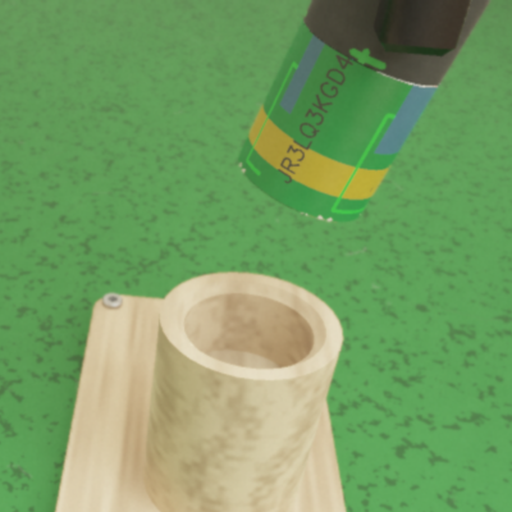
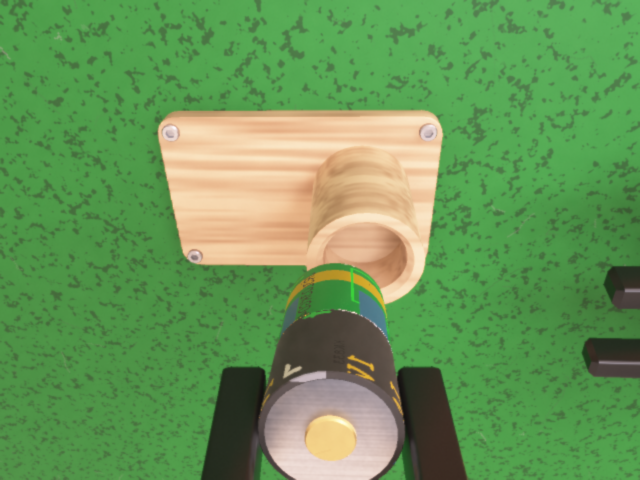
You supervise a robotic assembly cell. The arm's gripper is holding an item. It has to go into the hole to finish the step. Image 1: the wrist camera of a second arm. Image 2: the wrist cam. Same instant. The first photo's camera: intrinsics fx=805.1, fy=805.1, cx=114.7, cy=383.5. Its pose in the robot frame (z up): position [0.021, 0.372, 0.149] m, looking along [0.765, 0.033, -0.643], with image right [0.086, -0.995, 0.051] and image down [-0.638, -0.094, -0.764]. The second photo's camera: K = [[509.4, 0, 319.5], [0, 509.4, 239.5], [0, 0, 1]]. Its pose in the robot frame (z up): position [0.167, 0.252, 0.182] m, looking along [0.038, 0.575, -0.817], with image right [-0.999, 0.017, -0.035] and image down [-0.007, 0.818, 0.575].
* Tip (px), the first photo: (299, 184)
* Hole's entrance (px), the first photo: (250, 321)
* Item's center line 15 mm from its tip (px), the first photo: (337, 112)
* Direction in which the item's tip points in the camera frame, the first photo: [-0.32, 0.71, 0.62]
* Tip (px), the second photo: (335, 307)
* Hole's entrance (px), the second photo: (365, 263)
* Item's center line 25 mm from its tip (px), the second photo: (333, 358)
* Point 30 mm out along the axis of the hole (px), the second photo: (369, 331)
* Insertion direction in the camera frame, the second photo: [0.04, -0.57, 0.82]
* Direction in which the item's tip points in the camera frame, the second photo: [0.05, -0.33, 0.94]
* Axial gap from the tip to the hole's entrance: 26.7 mm
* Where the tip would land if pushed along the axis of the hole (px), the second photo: (336, 248)
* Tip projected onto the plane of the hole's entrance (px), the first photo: (274, 299)
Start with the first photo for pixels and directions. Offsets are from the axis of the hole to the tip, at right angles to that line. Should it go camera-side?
Yes.
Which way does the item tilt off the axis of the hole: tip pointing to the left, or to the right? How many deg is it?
15.7° left
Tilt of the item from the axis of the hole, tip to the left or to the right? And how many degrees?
15.7° left
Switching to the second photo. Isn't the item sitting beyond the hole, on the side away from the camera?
No
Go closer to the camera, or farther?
Farther.
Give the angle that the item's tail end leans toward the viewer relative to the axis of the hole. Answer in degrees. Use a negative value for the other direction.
16.0
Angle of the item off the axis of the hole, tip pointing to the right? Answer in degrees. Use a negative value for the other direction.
-0.1
